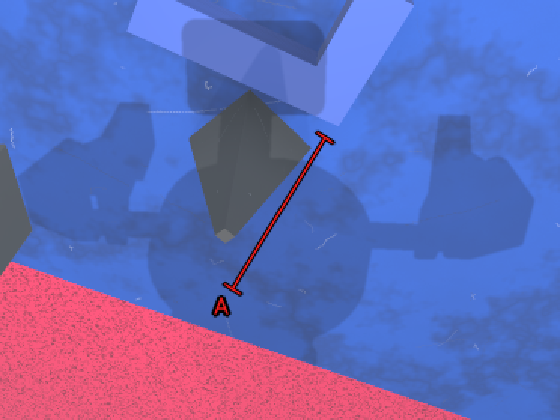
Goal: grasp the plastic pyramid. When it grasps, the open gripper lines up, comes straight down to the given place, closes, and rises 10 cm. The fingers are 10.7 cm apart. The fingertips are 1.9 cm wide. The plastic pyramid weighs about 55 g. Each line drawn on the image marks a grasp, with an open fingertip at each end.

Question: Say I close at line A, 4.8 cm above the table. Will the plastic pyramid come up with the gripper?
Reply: No
